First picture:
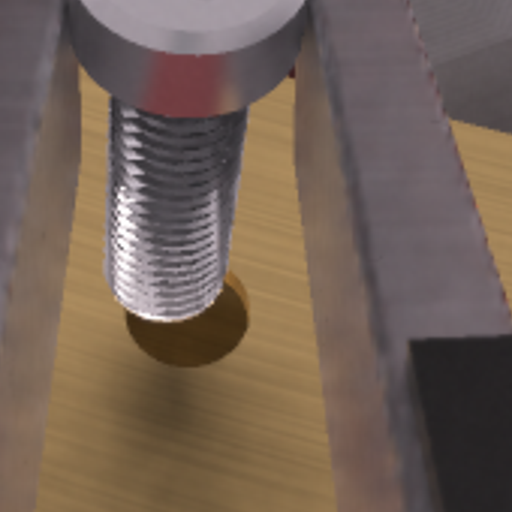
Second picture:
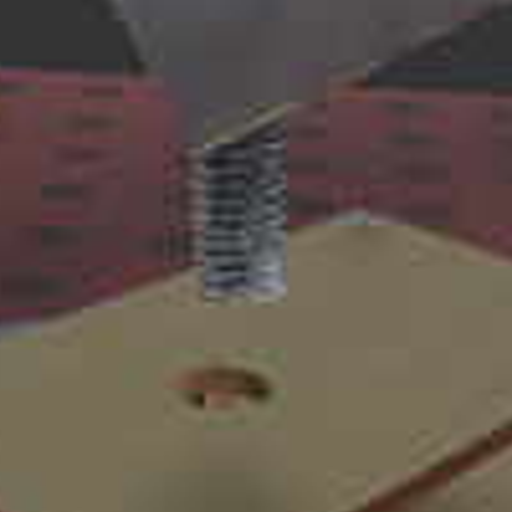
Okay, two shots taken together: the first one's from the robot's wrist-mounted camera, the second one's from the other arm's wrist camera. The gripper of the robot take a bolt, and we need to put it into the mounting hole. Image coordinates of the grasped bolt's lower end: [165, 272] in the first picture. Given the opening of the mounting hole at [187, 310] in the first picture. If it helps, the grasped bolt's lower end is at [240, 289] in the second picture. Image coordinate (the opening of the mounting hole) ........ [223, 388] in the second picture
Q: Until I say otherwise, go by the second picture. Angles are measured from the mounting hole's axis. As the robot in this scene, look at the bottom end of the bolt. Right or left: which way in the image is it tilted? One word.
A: right
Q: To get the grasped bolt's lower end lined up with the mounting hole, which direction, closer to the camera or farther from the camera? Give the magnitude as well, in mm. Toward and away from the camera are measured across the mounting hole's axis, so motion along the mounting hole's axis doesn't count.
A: 2.6 mm farther
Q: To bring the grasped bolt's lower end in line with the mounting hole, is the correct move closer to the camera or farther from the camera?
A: Farther
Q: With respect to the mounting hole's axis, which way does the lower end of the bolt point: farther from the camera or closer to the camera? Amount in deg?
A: 4° closer
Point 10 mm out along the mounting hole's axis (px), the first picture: [188, 264]
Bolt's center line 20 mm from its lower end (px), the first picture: [176, 135]
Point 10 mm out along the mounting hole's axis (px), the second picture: [227, 307]
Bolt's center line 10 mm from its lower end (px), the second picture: [238, 199]
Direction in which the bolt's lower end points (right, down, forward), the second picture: [0.02, 0.94, 0.33]
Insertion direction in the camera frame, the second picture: [-0.05, 0.92, 0.40]
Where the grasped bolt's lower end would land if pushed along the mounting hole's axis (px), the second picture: [233, 399]
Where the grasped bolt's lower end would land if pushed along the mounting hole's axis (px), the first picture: [165, 332]
